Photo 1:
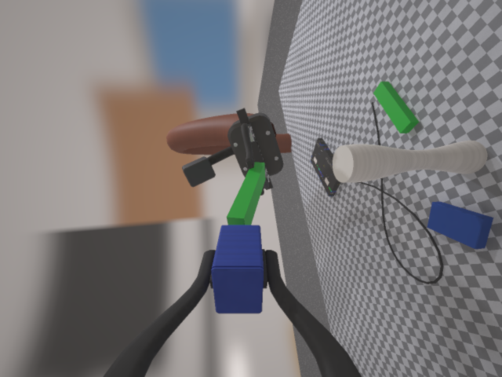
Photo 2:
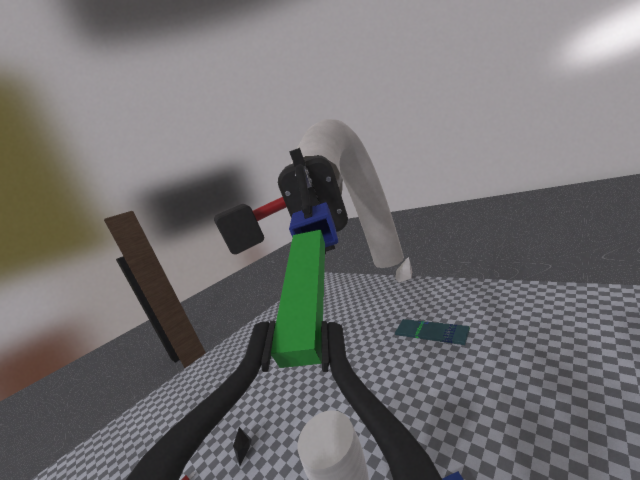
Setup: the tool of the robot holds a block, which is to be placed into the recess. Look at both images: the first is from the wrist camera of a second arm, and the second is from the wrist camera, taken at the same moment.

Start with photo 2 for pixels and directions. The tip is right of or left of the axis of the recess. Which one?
left
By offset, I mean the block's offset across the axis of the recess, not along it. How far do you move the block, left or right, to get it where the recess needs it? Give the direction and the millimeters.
3.1 mm right
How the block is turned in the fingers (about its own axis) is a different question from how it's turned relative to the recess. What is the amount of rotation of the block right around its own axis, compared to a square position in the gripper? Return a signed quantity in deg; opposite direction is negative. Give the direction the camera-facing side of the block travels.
-16
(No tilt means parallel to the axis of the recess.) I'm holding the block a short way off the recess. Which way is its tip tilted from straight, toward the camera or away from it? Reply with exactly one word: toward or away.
toward
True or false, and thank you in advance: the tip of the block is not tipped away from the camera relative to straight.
True
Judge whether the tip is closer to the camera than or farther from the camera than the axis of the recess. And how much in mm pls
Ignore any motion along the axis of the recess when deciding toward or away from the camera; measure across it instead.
2.5 mm closer
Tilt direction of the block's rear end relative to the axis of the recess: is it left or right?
left
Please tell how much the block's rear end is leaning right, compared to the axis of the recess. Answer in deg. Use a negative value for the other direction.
-3
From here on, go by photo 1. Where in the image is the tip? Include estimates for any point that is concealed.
(236, 228)
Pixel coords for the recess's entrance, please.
(241, 245)
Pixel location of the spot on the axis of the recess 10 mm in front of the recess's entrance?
(241, 234)
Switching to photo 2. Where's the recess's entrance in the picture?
(314, 235)
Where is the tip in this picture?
(309, 239)
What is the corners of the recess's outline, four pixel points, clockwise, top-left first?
(293, 229), (326, 219), (333, 240), (302, 251)
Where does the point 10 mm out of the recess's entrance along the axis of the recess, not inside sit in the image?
(314, 241)
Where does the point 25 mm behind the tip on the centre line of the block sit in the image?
(306, 265)
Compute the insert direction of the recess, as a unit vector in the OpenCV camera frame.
[-0.02, -0.38, 0.92]
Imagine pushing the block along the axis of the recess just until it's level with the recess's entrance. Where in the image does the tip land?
(309, 232)
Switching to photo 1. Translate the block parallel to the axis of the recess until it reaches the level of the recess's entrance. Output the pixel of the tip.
(235, 242)
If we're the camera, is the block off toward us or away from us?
toward us
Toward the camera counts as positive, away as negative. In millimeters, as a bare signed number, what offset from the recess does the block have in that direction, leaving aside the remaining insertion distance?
1.7
